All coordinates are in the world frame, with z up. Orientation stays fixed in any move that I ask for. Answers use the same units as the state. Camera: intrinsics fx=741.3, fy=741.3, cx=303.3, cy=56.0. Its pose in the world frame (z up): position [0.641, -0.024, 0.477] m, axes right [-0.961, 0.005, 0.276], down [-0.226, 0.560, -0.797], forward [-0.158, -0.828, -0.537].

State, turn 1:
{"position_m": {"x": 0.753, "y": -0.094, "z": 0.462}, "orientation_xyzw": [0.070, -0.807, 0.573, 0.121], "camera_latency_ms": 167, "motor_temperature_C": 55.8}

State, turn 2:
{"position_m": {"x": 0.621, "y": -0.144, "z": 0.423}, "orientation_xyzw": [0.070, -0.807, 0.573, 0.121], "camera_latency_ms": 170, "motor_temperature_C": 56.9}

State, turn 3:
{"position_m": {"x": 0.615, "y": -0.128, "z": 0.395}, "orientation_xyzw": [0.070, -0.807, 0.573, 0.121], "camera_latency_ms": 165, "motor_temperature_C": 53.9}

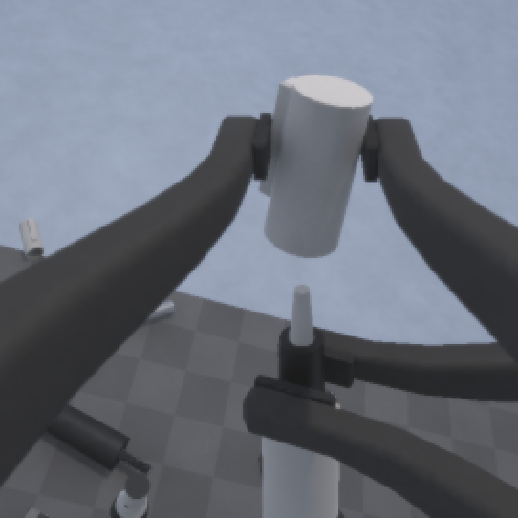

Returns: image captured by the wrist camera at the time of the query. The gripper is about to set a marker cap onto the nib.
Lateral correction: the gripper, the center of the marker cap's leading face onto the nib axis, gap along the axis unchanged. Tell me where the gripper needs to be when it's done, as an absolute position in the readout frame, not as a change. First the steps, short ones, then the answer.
Now at {"x": 0.615, "y": -0.128, "z": 0.395}
Move by {"x": -0.001, "y": -0.003, "z": -0.001}
x: 0.615 - 0.001 = 0.614
y: -0.128 - 0.003 = -0.131
z: 0.395 - 0.001 = 0.394
Answer: {"x": 0.614, "y": -0.131, "z": 0.394}
